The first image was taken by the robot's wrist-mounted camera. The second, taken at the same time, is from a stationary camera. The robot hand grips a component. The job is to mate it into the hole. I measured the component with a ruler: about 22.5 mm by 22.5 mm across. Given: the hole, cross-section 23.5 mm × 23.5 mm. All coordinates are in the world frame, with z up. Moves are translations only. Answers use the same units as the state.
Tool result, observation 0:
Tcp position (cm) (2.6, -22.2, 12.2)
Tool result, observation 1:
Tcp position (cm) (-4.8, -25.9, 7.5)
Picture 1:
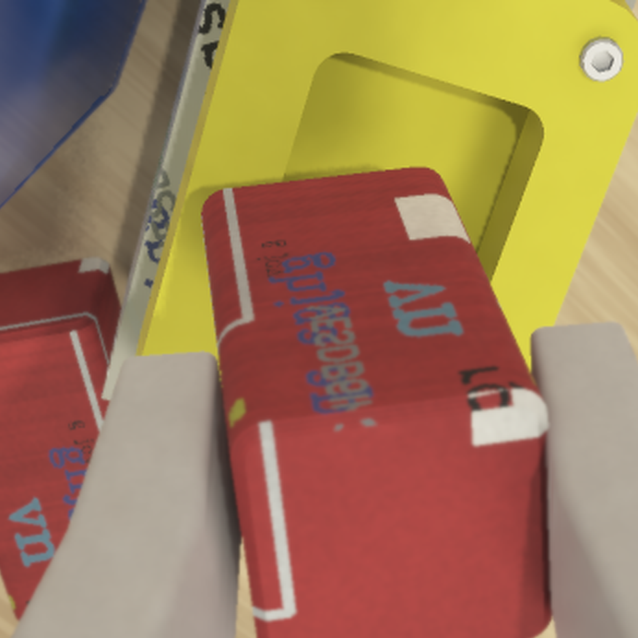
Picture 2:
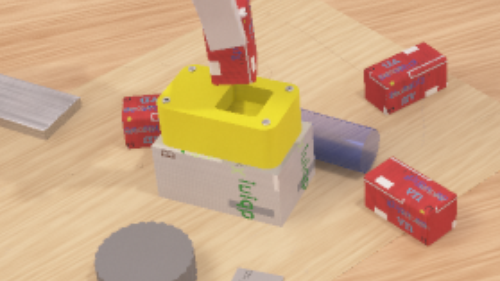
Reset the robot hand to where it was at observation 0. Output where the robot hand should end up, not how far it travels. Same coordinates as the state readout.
(2.6, -22.2, 12.2)
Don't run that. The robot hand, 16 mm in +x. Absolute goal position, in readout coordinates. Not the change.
(-3.2, -25.9, 7.5)
